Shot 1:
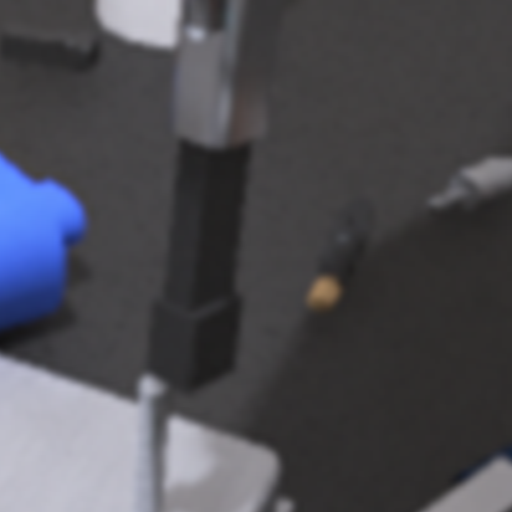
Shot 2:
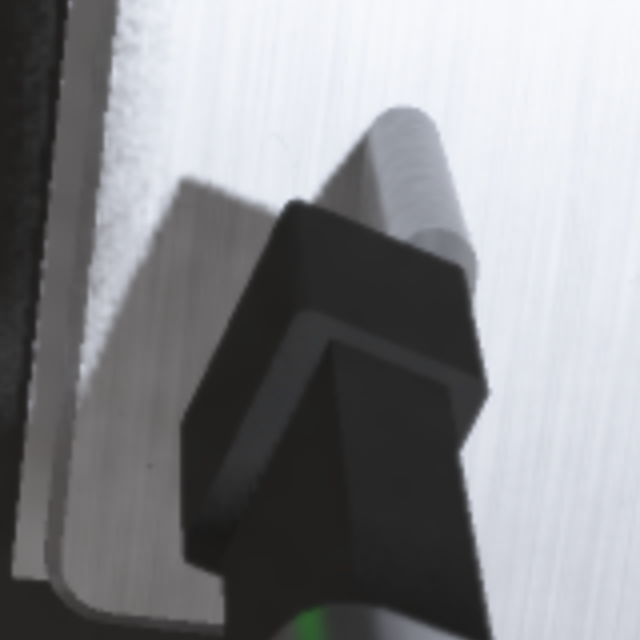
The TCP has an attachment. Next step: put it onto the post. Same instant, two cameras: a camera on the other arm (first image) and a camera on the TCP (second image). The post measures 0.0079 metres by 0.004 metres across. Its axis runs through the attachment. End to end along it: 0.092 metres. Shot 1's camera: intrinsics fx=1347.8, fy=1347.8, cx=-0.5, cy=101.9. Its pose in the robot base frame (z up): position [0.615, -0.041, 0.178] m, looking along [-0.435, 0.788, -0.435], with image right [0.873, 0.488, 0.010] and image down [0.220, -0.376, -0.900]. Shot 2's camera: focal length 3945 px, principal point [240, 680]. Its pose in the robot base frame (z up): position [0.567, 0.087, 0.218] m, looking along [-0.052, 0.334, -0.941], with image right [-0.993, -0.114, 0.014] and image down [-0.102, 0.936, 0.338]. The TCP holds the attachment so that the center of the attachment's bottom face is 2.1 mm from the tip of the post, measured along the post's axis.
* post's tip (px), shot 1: [157, 380]
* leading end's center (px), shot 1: [190, 372]
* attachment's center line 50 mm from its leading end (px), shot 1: [222, 87]
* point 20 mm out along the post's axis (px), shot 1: [164, 279]
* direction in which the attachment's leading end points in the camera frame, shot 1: [-0.05, 0.94, 0.32]
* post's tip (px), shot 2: [429, 310]
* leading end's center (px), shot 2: [321, 350]
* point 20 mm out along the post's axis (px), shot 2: [457, 428]
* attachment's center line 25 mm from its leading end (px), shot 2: [345, 583]
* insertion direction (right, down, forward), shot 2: [-0.01, -0.34, 0.94]
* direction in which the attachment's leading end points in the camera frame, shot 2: [-0.02, -0.45, 0.89]
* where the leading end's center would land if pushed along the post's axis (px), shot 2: [319, 339]
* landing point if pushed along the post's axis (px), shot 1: [189, 383]
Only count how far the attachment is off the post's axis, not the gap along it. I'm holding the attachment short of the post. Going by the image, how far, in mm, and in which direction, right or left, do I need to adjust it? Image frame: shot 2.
5.2 mm, right
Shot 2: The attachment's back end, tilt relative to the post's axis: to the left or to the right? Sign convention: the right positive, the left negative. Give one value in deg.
0
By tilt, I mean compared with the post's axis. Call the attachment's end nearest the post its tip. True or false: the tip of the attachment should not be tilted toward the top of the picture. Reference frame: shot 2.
True
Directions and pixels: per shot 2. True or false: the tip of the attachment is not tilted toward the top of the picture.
False
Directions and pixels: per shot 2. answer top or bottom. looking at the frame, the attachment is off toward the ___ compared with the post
bottom
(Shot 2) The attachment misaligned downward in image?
Yes
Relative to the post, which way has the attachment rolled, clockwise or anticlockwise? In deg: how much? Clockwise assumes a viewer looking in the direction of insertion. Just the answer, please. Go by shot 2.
clockwise, 17°
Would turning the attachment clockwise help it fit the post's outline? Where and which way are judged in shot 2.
No.
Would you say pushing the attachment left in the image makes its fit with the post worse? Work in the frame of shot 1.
No
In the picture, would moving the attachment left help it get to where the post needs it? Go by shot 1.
Yes
